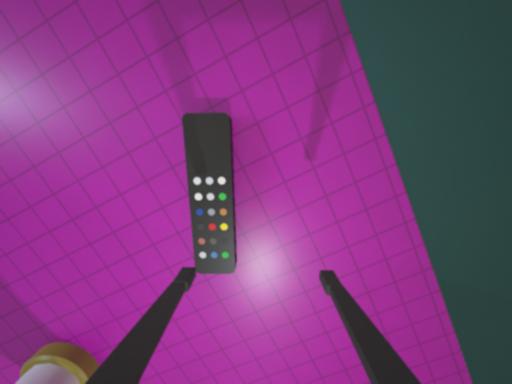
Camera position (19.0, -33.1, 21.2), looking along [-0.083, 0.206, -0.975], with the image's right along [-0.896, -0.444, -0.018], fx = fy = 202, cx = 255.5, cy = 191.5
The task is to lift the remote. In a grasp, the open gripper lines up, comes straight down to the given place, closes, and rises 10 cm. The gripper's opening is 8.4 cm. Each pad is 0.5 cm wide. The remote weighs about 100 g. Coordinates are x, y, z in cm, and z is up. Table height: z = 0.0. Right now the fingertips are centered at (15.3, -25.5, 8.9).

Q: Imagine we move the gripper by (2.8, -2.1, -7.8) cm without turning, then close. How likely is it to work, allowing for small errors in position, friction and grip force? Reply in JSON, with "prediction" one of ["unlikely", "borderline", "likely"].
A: {"prediction": "unlikely"}
